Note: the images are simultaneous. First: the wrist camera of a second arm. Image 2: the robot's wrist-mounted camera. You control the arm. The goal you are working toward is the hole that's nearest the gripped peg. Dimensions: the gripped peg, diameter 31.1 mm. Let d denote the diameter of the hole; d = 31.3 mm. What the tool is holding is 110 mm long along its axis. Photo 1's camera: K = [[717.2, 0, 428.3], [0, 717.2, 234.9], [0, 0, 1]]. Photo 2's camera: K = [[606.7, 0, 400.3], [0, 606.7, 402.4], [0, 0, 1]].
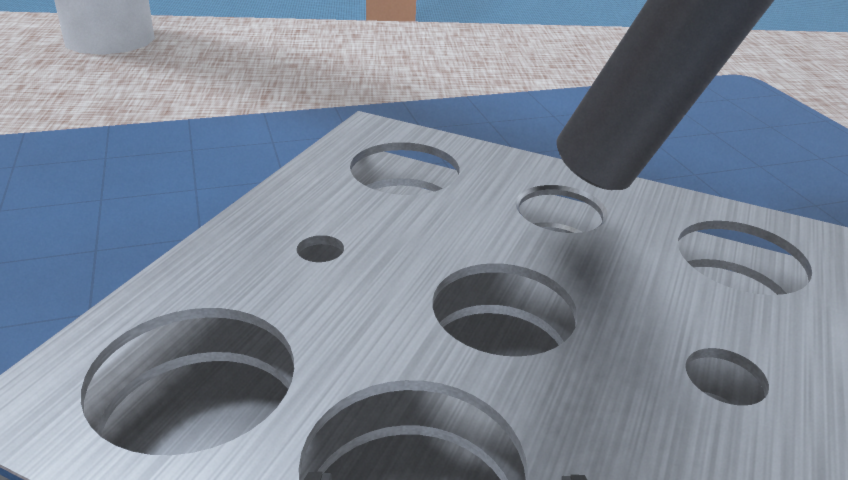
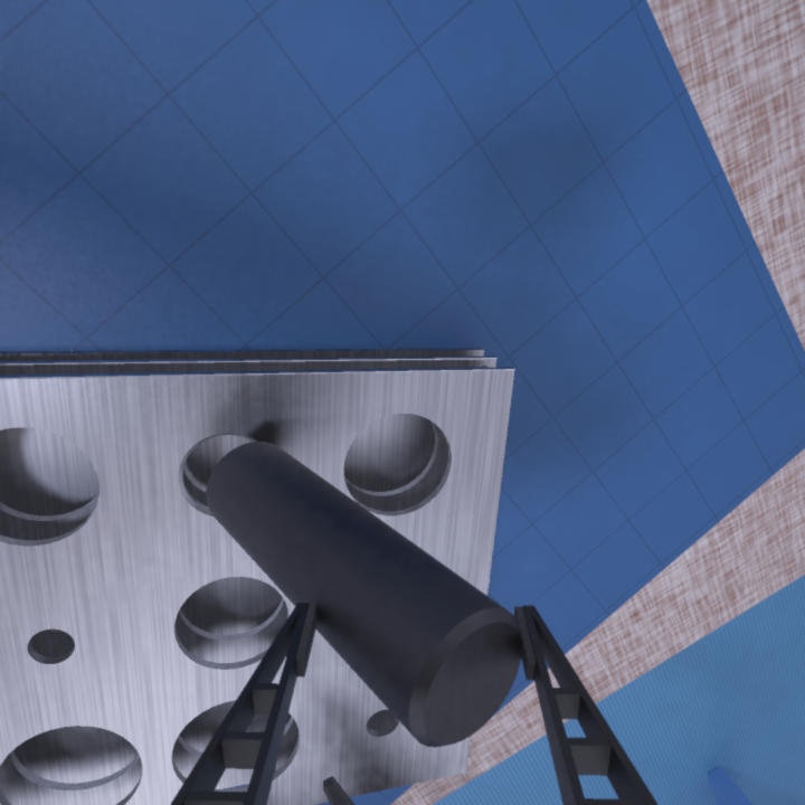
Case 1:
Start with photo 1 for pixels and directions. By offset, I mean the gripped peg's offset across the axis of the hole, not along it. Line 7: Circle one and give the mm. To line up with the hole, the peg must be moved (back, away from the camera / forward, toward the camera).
Forward, toward the camera, 4.1 mm
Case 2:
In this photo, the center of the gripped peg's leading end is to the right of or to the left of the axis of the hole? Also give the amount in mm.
7.8 mm right
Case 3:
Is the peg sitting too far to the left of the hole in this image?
No
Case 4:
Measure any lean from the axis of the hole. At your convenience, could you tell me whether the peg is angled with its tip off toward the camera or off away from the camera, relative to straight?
Away
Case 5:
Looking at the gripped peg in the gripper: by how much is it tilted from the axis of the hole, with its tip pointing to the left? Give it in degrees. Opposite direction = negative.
22
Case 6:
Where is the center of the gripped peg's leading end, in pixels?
(591, 164)
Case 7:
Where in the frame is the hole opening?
(561, 207)
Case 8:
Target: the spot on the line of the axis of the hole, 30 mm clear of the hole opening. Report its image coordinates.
(574, 134)
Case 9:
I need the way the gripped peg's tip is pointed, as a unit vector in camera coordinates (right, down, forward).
[-0.39, 0.68, 0.62]
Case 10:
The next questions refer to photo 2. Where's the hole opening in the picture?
(227, 476)
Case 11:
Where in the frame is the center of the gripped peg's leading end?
(249, 483)
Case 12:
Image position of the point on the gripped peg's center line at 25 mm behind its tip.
(283, 513)
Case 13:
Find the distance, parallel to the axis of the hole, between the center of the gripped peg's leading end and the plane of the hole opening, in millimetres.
17.7 mm
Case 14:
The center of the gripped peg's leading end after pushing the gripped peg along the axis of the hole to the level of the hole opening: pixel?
(247, 462)
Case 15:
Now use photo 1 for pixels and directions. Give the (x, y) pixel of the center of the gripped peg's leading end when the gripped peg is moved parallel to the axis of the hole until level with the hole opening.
(583, 205)
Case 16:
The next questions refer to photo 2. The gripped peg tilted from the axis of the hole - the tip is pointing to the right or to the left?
Left
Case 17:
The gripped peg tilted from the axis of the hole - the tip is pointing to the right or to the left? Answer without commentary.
Left
